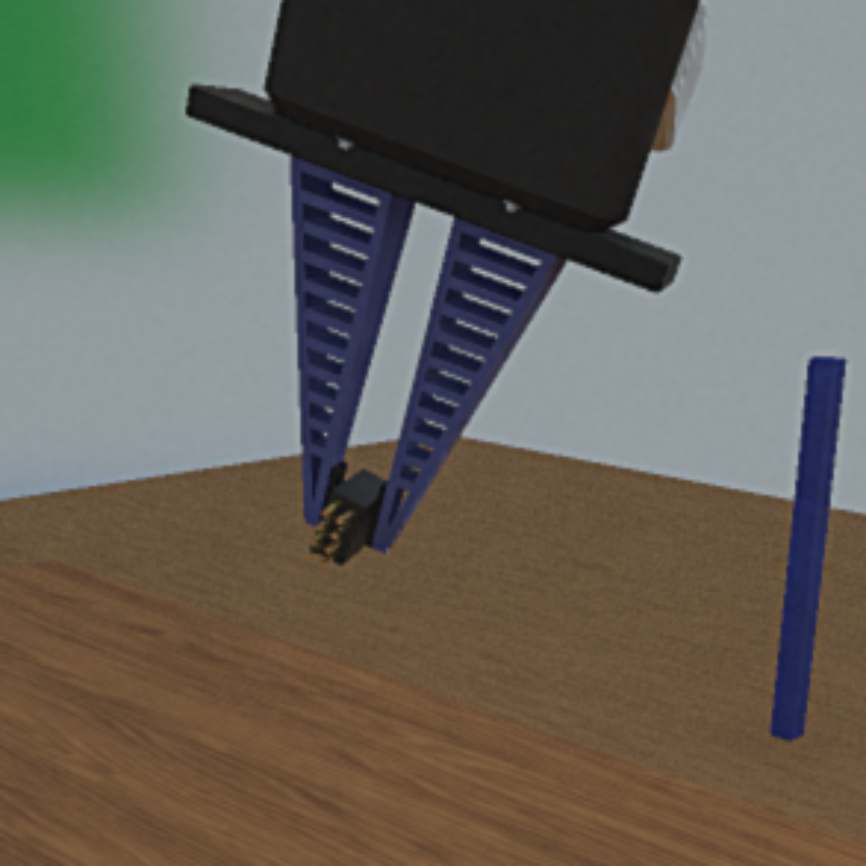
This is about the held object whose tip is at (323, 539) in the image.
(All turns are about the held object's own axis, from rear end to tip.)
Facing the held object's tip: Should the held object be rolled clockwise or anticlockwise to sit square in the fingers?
anticlockwise
